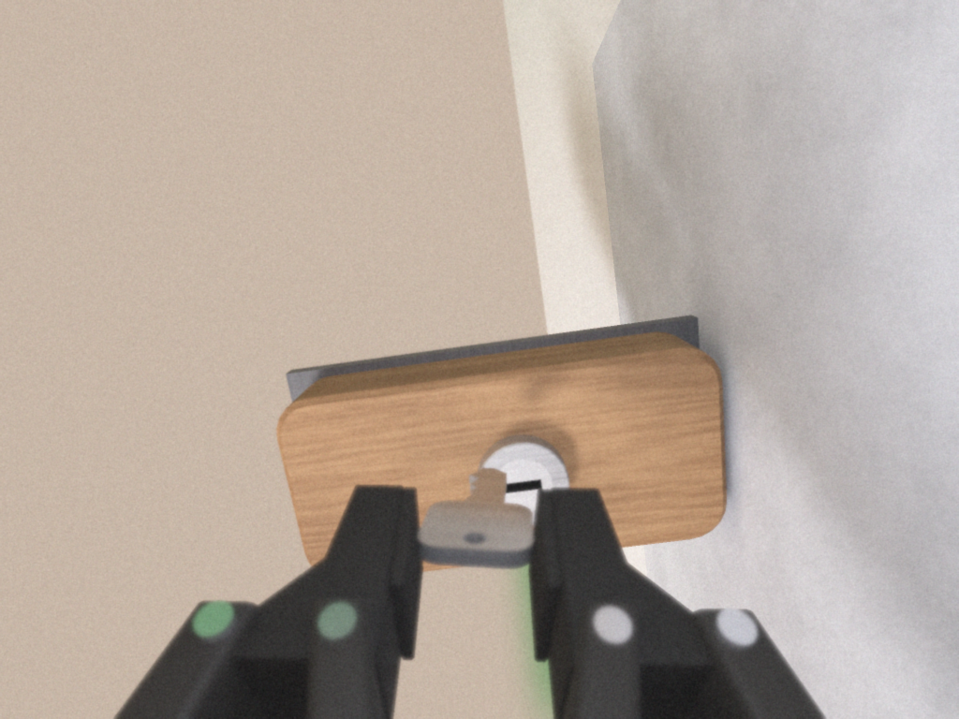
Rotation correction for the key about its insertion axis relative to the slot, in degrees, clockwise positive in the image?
-9

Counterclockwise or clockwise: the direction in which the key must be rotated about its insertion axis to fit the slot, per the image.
counterclockwise

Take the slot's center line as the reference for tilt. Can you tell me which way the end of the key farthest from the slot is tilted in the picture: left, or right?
Left

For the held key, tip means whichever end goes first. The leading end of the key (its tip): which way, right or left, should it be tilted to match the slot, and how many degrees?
Left, 4°

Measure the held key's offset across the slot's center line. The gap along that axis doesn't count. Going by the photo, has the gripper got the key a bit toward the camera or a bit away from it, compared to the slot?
A bit toward the camera, 9 mm.

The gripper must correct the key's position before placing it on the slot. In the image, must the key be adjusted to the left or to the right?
To the right

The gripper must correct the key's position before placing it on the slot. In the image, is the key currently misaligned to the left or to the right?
To the left

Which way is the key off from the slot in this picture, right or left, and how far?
Left, 8 mm

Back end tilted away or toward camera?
toward

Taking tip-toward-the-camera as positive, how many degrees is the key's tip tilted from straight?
-6 degrees
